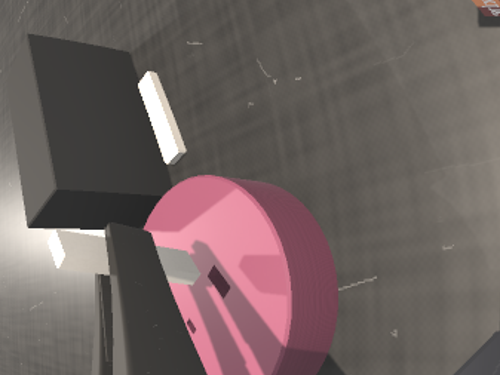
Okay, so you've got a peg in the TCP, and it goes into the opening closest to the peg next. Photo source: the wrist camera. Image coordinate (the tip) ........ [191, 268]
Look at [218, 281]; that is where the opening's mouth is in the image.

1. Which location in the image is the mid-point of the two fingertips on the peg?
[121, 242]
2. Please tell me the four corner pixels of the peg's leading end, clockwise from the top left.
[188, 254], [200, 274], [194, 282], [183, 262]
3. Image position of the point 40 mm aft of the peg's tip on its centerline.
[61, 249]
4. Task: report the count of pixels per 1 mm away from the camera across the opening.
2.4
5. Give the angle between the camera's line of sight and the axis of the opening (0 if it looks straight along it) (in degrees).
48 degrees
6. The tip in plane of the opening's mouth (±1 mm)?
No
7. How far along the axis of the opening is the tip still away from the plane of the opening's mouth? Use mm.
7.2 mm
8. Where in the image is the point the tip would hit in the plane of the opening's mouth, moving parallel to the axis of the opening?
[210, 267]
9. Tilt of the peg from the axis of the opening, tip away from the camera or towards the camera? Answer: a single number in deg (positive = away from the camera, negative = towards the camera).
3
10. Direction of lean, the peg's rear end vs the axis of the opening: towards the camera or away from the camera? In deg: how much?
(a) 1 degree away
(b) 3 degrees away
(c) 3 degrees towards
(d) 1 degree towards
c
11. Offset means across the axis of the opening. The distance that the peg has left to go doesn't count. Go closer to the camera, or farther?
Closer.
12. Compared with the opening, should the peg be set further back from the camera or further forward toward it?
Further forward
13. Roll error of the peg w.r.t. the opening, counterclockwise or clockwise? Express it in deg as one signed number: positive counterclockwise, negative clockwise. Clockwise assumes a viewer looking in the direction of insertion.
-3
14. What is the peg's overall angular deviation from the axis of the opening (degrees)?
7 degrees
